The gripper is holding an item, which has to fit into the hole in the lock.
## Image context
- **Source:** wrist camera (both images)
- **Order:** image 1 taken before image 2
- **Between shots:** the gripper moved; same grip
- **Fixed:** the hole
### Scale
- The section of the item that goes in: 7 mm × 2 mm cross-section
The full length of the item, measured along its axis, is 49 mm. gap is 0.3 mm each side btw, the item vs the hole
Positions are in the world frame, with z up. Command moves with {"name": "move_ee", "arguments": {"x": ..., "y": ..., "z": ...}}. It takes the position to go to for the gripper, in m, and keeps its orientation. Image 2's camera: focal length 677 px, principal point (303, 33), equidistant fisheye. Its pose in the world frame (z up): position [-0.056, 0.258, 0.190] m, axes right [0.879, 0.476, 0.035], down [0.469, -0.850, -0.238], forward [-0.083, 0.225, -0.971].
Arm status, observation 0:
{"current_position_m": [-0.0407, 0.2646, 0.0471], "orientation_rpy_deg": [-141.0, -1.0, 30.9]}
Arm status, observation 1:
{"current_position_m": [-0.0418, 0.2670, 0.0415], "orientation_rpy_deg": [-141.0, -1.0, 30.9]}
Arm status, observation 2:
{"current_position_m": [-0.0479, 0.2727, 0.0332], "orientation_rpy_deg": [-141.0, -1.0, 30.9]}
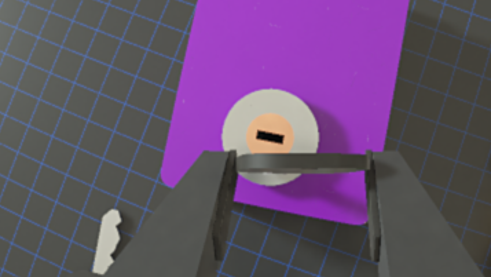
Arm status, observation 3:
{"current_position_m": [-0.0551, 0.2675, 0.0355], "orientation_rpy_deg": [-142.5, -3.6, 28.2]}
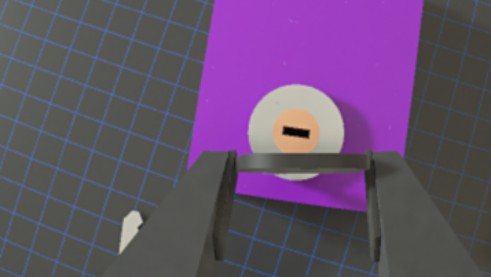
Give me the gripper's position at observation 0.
[-0.0407, 0.2646, 0.0471]

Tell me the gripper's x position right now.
-0.0551 m

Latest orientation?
[-142.5, -3.6, 28.2]
